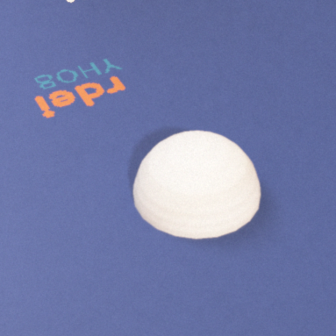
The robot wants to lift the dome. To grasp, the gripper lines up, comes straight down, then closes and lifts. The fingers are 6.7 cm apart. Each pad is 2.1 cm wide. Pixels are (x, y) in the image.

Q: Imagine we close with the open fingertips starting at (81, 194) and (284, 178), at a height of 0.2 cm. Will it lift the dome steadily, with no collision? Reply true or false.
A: true
